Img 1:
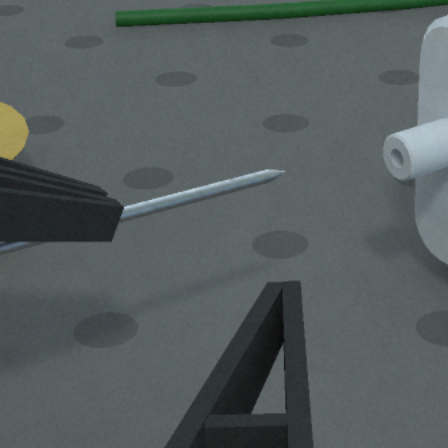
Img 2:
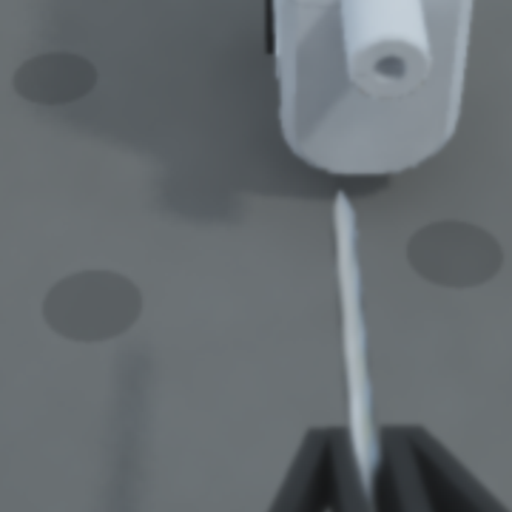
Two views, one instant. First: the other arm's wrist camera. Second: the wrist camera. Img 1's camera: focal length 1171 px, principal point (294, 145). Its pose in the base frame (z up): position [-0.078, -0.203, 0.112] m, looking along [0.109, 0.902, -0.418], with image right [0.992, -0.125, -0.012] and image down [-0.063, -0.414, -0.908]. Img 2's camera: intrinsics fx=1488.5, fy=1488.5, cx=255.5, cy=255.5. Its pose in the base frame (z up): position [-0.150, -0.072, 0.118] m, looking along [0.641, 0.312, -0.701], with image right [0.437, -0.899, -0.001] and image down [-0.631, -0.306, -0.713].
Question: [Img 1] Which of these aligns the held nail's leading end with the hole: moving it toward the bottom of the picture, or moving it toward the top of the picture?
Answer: Down
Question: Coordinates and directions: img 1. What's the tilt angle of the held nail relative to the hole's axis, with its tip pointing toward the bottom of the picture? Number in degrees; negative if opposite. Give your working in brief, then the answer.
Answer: Tip at (284, 171)
30 mm back along its center line: (114, 217)
If it were straight, that would be at (115, 224)
The difference has a component of 7.8 px toward the top of the picture
At about 6.83 px/mm, that's 7.8 / 6.83 = 1.1 mm
Its rear end leans asin(1.1 / 30) = 2° that way, so its tip points toward the bottom of the picture
Answer: 2
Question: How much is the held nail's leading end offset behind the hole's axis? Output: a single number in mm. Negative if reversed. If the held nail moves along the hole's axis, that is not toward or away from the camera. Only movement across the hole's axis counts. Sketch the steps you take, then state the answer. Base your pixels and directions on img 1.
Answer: Img 1: tip at (284, 171), hole at (396, 158)
Img 2: tip at (340, 192), hole at (390, 69)
Let g be the gap along the axis, d the offset away from img 1's camera, and s the offset downward in img 1
s ≈ -3.5 mm
In img 1 it looks 17.6 mm out along the axis: 0.81 g + 0.58 d + 0.01 s = 17.6
In img 2 it looks -6.0 mm across the axis (right is positive): -0.94 d + 0.35 s = -6.0
Solving: g = 18.1 mm, d = 5.1 mm
Answer: 5.1
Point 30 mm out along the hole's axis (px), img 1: (242, 208)
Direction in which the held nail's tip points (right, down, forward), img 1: [0.83, -0.21, 0.52]
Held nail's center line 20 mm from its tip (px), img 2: (355, 355)
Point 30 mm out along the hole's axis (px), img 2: (423, 290)
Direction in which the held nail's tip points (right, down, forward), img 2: [-0.02, -0.67, 0.74]
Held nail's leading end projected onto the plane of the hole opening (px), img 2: (327, 67)
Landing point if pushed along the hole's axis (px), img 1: (373, 143)
